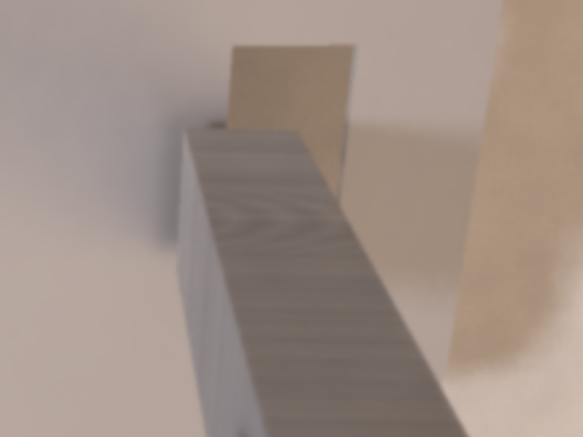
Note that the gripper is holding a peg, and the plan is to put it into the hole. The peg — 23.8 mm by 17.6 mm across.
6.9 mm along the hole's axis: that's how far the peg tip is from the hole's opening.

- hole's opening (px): (288, 129)
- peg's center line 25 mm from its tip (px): (254, 258)
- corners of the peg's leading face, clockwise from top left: (184, 127), (297, 130), (284, 273), (176, 271)
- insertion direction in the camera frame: [-0.22, -0.40, 0.89]
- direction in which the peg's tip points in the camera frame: [-0.01, -0.42, 0.91]
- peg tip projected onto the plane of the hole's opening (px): (222, 189)
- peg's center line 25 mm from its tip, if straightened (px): (290, 256)
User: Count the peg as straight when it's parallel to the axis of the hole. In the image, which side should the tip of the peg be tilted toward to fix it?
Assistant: Left
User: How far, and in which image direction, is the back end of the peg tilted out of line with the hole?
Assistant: 12° to the left
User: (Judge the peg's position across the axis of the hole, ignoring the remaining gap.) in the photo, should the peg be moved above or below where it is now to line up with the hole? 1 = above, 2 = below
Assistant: 1
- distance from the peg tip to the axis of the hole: 14.2 mm
